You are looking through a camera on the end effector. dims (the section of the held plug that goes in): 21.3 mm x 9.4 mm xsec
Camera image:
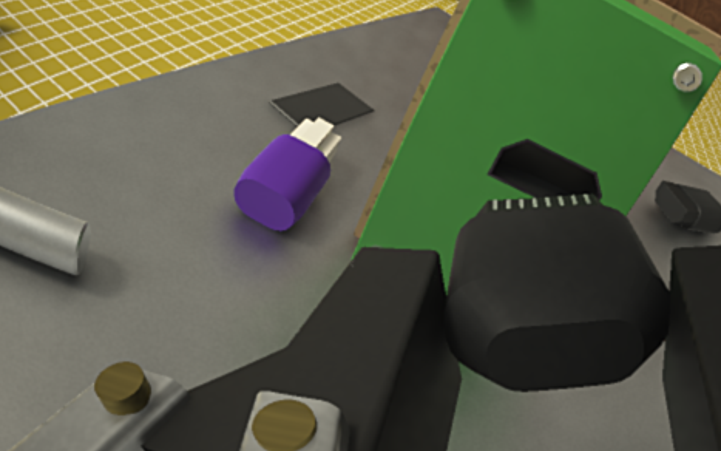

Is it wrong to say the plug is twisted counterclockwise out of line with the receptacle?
No

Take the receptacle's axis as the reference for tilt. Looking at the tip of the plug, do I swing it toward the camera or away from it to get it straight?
Toward

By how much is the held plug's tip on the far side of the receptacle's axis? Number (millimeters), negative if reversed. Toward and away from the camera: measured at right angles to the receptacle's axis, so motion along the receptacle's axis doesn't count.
-10

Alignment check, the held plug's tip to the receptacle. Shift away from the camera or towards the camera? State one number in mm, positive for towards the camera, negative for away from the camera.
-10

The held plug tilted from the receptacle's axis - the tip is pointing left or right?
Left

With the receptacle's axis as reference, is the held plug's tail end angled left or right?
Right
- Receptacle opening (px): (549, 177)
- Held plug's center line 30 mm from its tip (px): (562, 340)
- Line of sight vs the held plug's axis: 23°
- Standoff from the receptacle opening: 35 mm
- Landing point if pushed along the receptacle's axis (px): (551, 132)
